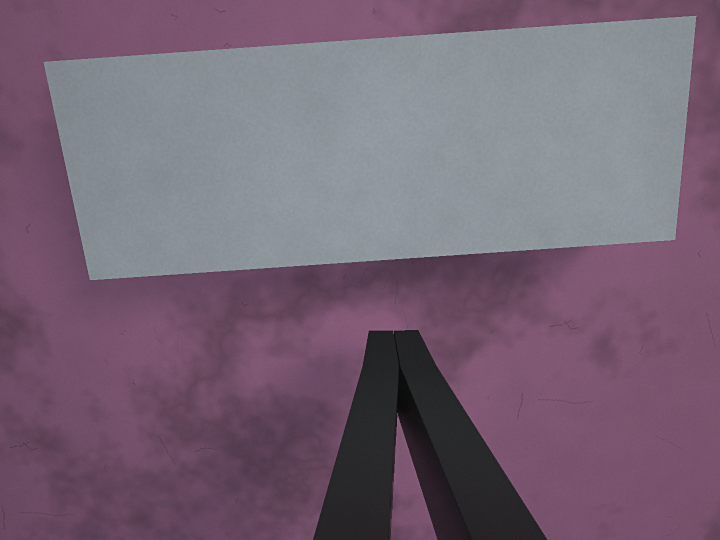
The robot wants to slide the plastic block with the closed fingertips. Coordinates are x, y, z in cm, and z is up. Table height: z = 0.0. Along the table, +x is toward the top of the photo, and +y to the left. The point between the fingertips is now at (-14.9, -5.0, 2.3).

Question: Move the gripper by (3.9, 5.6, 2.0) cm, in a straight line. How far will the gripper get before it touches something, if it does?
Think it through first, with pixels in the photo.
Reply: Path of the gripper's tip: (392, 354) to (135, 219)
Height above the table: 2.3 cm to 4.3 cm
Nothing is in the way.
Answer: All the way

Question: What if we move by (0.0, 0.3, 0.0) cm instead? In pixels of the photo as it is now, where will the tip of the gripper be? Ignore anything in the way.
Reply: (381, 354)
